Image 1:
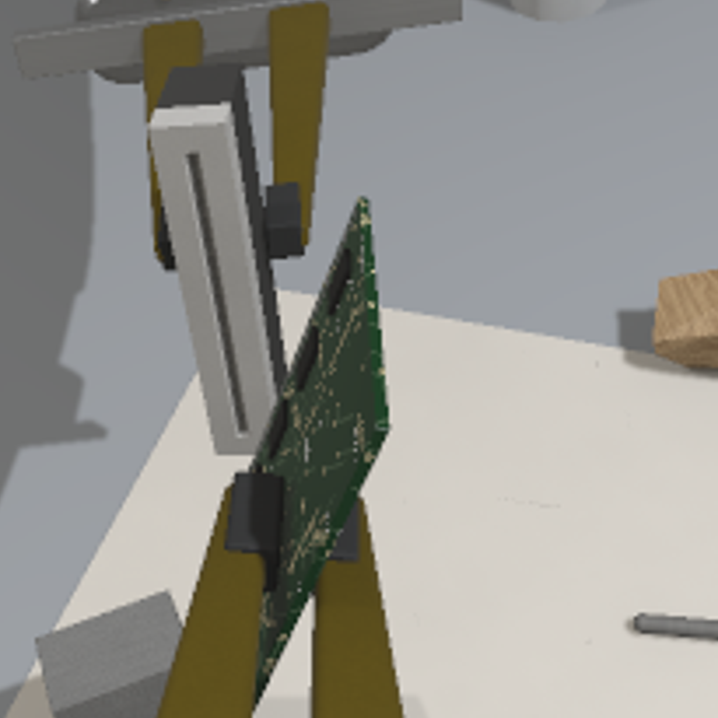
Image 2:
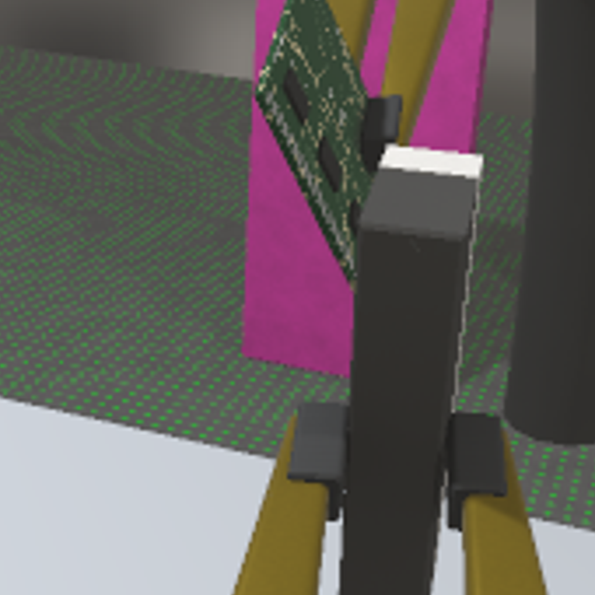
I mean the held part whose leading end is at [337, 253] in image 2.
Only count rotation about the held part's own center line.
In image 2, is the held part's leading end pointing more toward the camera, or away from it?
Toward
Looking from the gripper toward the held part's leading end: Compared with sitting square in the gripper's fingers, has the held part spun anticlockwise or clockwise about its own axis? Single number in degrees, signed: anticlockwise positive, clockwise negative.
-14
